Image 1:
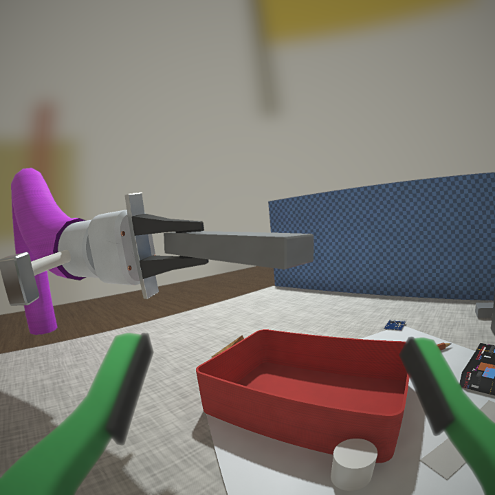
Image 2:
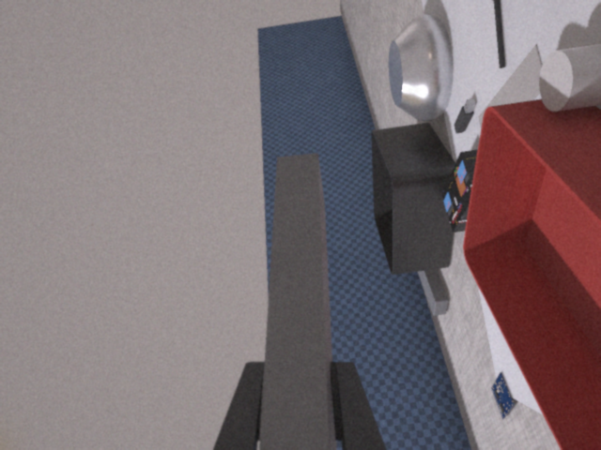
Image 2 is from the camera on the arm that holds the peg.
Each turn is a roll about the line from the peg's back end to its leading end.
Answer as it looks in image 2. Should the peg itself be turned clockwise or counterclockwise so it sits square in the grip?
Clockwise
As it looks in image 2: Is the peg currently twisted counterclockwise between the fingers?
Yes
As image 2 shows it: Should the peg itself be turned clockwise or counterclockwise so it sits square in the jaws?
Clockwise
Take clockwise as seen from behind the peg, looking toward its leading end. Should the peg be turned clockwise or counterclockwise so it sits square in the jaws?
Clockwise
